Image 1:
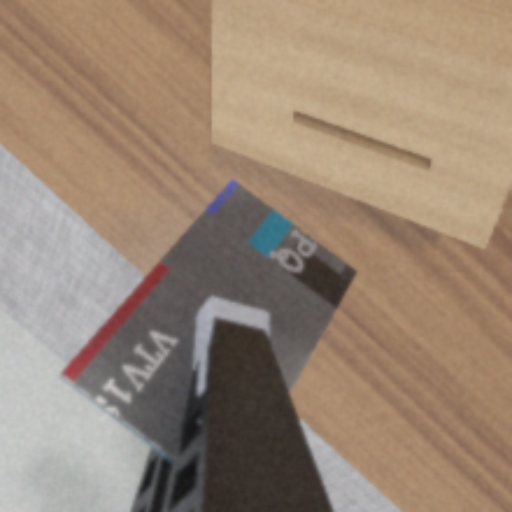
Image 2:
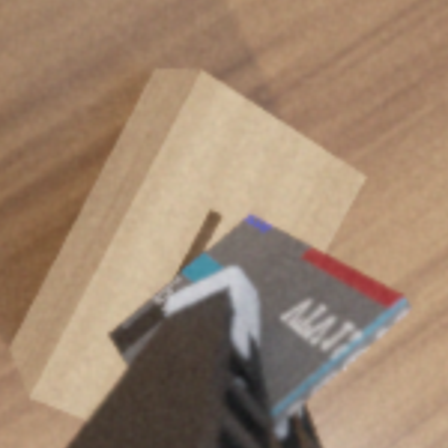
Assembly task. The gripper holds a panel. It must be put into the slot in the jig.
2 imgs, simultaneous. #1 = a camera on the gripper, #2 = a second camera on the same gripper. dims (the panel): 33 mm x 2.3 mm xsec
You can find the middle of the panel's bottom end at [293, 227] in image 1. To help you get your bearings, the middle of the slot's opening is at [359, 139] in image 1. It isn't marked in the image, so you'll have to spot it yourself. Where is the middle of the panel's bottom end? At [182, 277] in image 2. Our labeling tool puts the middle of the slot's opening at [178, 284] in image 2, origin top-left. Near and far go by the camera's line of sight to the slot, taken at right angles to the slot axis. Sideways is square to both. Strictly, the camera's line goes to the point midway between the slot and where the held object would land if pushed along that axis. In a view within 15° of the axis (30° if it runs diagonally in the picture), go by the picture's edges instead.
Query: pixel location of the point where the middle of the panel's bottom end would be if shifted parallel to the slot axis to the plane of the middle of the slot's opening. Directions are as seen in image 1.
[340, 168]
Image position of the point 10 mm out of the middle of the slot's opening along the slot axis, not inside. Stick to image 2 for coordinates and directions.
[193, 296]
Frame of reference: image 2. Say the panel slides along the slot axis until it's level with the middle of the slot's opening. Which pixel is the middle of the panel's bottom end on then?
[145, 249]
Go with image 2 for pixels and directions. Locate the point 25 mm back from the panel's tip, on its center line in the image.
[227, 319]
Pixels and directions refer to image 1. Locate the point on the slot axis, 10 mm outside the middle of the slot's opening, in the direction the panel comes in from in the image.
[341, 162]
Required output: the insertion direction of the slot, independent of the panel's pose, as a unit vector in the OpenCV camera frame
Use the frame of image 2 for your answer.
[-0.37, -0.29, 0.88]
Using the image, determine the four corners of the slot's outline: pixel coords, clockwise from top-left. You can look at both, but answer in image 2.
[210, 208], [223, 215], [146, 358], [133, 353]
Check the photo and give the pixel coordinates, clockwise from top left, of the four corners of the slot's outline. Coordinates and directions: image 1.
[293, 110], [432, 159], [429, 171], [292, 121]
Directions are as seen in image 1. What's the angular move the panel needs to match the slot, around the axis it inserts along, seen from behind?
22.3 degrees counterclockwise
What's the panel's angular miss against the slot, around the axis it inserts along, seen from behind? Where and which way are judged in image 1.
22.3 degrees clockwise
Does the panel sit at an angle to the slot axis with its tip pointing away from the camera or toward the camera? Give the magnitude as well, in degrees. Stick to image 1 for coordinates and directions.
0.9 degrees toward
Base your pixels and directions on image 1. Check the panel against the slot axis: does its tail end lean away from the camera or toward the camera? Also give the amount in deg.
0.9 degrees away
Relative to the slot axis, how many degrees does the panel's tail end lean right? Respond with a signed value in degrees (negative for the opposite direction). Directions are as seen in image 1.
+2.3
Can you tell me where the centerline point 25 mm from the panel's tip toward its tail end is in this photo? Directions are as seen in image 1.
[235, 308]
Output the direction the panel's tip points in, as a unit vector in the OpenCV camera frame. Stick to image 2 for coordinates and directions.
[-0.33, -0.30, 0.89]
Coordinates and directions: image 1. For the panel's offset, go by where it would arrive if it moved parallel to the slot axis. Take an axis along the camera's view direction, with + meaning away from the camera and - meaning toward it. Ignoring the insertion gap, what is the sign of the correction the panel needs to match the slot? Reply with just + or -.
-
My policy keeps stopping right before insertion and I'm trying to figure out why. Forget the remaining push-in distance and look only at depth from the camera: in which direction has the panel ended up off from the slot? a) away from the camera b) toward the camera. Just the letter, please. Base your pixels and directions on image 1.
a
